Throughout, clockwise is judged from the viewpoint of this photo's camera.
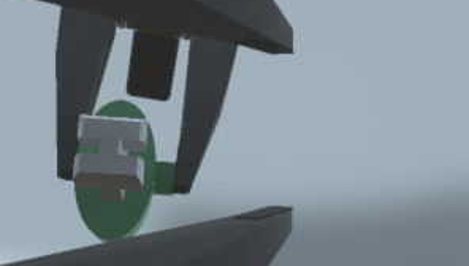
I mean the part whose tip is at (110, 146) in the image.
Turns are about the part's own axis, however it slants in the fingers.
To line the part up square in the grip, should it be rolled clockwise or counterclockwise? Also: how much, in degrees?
Clockwise, 4°
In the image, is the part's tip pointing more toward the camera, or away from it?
Toward
